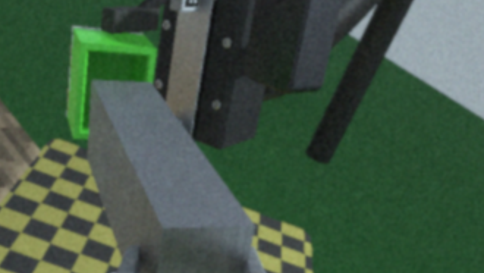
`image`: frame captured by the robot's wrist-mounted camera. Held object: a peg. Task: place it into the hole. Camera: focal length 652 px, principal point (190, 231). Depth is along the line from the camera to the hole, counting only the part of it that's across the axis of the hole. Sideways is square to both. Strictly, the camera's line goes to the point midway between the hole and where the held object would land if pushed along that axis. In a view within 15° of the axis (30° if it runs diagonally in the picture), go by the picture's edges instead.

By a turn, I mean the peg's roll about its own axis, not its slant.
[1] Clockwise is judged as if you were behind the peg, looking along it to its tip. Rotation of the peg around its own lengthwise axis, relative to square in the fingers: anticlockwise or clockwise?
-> Clockwise
